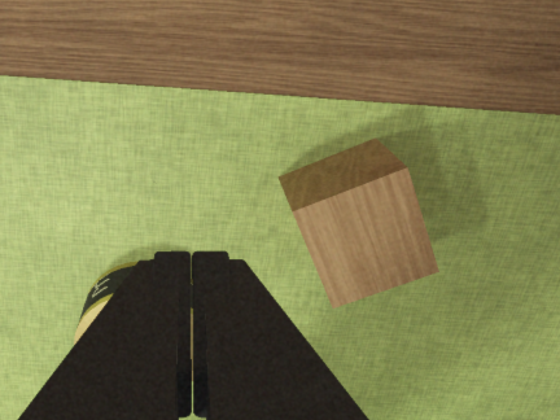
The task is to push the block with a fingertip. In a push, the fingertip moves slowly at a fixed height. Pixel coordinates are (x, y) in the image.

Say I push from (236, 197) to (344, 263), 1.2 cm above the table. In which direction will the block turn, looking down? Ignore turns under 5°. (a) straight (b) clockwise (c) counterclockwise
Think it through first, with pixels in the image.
In the image, it goes mostly right.
The center of mass is at (354, 222). Projected to the push's height, it's at (348, 213).
The push's line passes below the center of mass.
Pushing right, below the center of mass, turns it counterclockwise.
Answer: c
